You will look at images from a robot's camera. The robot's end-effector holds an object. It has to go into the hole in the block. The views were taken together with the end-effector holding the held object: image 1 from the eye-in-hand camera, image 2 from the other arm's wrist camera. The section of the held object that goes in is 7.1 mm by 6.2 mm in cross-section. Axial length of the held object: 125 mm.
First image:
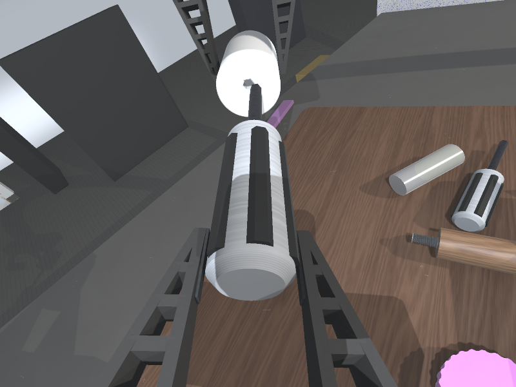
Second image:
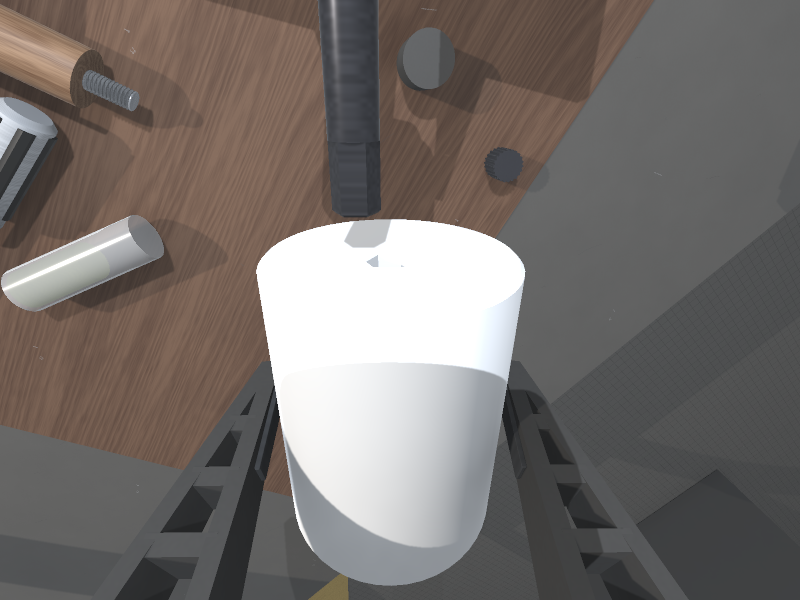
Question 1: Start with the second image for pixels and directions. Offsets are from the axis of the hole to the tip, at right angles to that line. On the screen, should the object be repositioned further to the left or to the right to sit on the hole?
It should be repositioned further to the right.
